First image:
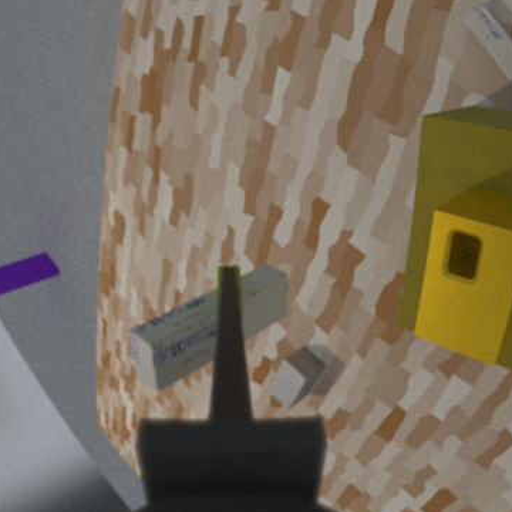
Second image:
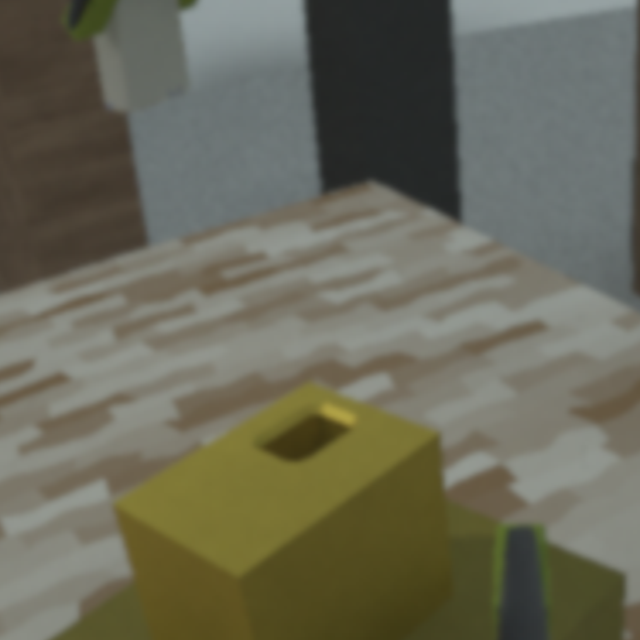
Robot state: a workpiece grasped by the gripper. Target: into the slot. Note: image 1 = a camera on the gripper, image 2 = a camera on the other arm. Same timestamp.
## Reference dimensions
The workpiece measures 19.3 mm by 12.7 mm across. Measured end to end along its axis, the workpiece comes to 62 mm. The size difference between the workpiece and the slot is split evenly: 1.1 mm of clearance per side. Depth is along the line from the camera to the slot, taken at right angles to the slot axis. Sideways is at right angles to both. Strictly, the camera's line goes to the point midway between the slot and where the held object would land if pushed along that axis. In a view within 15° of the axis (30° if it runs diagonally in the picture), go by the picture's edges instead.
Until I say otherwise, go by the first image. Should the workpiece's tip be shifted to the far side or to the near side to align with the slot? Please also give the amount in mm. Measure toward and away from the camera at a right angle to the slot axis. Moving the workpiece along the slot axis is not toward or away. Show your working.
The first image: tip at [275, 290], slot at [462, 257]
The second image: tip at [148, 99], slot at [306, 431]
Let g be the gap along the axis, d the offset away from the first image's camera, and s the offset downward in the first image
s ≈ -32.6 mm
In the first image it looks 60.4 mm out along the axis: 0.47 g + 0.87 d + 0.13 s = 60.4
In the second image it looks 87.3 mm out along the axis: 0.85 g + 0.02 d - 0.52 s = 87.3
Solving: g = 82.1 mm, d = 30.0 mm
Answer: 30.0 mm to the near side

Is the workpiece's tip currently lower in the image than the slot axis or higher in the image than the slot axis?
higher

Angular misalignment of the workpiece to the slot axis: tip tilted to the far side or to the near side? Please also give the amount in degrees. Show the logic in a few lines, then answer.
Tip at [275, 290]
50 mm back along its center line: [172, 346]
If it were straight, that would be at [171, 343]
The difference has a component of 1.5 px to the far side
At about 1.49 px/mm, that's 1.5 / 1.49 = 1.0 mm
Its rear end leans asin(1.0 / 50) = 1° that way, so its tip points to the near side
Answer: 1° to the near side
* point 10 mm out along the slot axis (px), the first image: [454, 264]
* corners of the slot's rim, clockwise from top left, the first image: [451, 231], [480, 240], [472, 282], [444, 273]
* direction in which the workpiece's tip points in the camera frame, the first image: [0.72, -0.27, 0.64]
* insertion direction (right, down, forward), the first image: [0.72, -0.24, 0.65]
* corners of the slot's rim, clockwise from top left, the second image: [256, 441], [315, 404], [355, 421], [296, 460]
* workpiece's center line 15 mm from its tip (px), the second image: [139, 41]
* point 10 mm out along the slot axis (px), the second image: [301, 397]
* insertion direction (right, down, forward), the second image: [0.02, 0.86, 0.52]
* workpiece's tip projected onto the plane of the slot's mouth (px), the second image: [197, 383]
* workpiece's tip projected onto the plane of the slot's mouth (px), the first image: [381, 232]

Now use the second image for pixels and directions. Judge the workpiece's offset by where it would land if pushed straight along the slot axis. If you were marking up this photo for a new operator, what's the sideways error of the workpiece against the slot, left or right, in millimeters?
Left, 26.5 mm
